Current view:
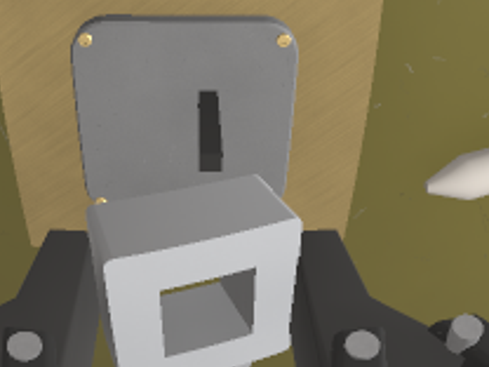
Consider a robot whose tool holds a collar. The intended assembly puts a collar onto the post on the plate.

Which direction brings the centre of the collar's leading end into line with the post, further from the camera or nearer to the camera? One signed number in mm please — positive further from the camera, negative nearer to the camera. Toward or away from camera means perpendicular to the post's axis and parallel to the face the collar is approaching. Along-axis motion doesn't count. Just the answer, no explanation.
+15
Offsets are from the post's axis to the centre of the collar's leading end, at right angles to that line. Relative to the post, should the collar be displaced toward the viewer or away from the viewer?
Away from the viewer
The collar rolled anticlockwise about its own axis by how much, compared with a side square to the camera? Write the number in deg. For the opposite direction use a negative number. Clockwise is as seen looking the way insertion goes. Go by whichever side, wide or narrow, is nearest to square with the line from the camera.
-19
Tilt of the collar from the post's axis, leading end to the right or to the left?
Left
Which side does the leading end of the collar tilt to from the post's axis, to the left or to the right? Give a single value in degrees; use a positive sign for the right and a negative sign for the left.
-19
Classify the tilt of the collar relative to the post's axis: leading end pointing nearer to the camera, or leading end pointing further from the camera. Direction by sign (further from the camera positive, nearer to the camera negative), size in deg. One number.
+7
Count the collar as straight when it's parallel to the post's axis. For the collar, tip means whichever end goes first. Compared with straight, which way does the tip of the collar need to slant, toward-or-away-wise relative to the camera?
Toward the camera
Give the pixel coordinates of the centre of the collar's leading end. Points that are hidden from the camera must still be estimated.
(178, 260)
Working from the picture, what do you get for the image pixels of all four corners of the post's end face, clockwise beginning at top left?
(199, 153), (222, 153), (222, 172), (199, 172)
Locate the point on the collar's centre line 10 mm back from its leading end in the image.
(198, 295)
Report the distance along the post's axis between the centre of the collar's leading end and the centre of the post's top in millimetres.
50 mm
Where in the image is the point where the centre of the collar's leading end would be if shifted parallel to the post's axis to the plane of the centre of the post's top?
(182, 115)
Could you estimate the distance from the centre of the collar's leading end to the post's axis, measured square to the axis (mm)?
16
